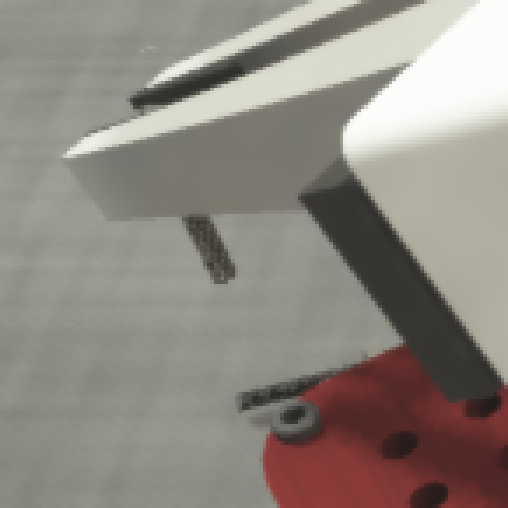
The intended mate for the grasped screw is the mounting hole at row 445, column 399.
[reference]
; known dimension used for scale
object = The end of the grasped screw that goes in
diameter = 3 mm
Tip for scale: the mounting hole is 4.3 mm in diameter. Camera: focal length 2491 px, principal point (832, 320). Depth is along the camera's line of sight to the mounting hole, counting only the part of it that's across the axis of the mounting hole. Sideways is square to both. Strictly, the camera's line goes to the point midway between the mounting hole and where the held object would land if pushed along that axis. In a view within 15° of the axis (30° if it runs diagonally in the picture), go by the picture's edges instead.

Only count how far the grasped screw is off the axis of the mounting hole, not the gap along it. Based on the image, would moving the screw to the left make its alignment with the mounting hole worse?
Yes

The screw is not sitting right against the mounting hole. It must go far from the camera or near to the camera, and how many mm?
Near to the camera, by 28.6 mm.

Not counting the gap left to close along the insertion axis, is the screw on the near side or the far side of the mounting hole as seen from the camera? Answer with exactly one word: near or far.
far
